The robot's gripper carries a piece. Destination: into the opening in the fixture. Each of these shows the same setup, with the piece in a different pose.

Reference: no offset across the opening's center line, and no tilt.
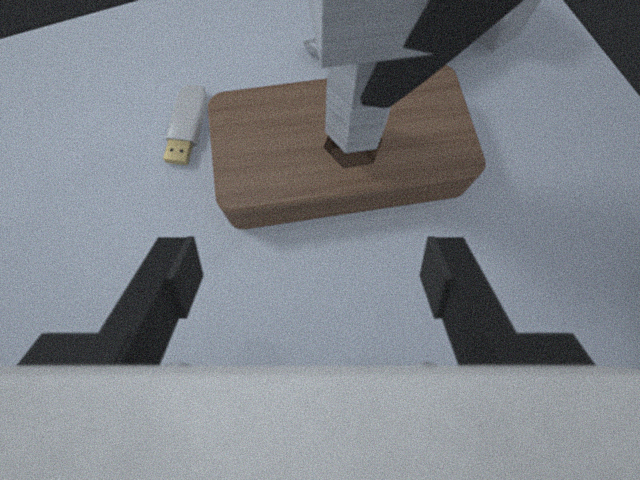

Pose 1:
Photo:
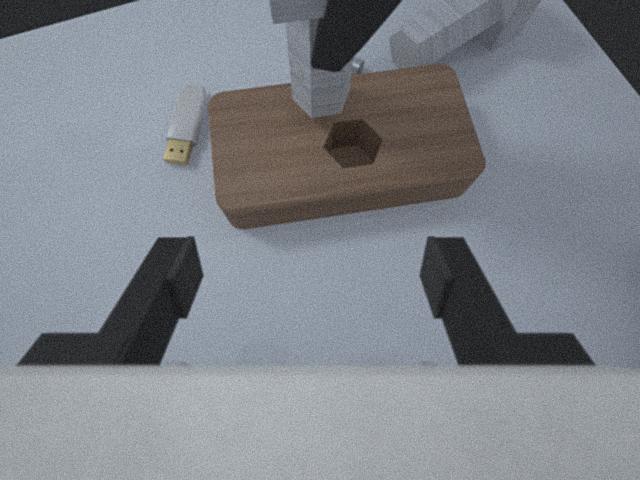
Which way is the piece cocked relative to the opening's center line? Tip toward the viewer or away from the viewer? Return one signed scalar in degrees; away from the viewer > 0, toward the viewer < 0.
0.0
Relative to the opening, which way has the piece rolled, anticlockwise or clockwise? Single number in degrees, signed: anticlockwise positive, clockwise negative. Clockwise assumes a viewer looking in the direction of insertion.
1.5
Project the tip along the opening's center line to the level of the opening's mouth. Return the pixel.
(321, 104)

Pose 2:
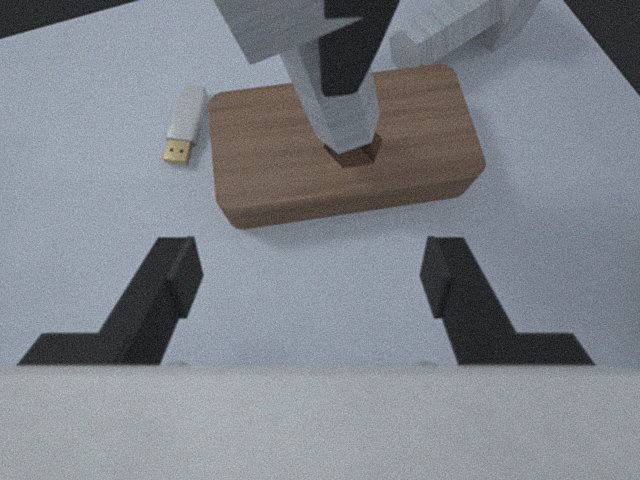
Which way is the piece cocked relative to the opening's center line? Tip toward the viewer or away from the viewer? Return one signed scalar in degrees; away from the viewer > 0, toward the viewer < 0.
-1.2
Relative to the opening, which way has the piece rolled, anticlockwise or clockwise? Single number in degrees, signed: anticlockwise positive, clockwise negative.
3.6
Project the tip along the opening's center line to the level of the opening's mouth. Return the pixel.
(344, 152)
